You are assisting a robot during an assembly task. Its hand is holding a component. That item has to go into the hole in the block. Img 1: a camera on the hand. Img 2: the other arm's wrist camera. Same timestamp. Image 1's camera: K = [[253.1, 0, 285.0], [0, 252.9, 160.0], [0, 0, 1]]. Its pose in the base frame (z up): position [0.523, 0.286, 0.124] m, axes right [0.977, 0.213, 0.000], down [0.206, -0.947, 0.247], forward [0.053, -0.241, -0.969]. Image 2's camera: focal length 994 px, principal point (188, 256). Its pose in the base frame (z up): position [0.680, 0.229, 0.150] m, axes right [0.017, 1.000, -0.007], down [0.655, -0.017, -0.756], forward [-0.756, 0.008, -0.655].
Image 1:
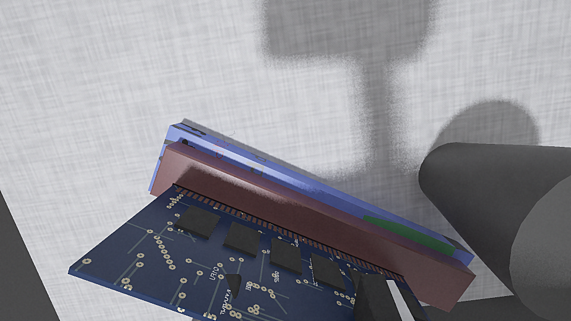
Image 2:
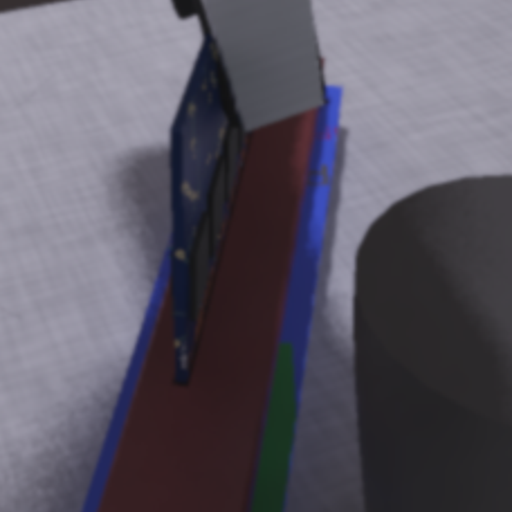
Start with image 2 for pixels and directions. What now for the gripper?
It's lined up and straight, so slide it straight in.

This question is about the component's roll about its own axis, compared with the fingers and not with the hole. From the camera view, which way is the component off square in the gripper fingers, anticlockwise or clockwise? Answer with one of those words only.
clockwise
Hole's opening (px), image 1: (293, 234)
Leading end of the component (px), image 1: (293, 234)
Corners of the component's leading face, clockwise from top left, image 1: (180, 186), (397, 274), (395, 278), (178, 190)
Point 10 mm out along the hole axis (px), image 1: (293, 250)
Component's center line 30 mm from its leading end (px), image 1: (296, 297)
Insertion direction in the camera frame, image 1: [0.00, -0.25, 0.97]
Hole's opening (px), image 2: (230, 194)
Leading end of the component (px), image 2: (230, 194)
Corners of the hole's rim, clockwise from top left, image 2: (257, 68), (269, 69), (190, 379), (173, 377)
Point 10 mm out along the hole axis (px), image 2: (231, 149)
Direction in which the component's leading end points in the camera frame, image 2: [0.01, 0.76, 0.65]
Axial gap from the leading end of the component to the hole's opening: 0.02 cm
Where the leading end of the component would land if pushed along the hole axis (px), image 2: (230, 194)
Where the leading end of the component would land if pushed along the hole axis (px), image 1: (293, 234)

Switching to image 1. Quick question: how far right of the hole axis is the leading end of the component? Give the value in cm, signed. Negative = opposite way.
0.00

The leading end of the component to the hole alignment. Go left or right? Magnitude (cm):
0.00 cm

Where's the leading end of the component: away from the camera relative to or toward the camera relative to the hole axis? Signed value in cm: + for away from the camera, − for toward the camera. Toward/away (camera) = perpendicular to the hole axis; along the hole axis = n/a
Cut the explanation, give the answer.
-0.01

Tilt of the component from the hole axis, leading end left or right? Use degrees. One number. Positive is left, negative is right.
0
